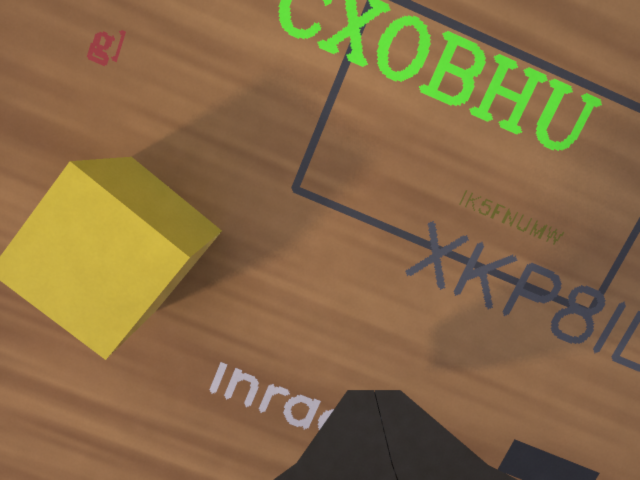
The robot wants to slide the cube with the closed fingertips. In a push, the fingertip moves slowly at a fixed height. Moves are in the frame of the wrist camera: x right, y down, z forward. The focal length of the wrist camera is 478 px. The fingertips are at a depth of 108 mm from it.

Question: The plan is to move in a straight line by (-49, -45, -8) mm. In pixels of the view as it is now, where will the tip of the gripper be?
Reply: (142, 210)

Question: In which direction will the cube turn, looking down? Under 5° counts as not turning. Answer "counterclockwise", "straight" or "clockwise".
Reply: counterclockwise
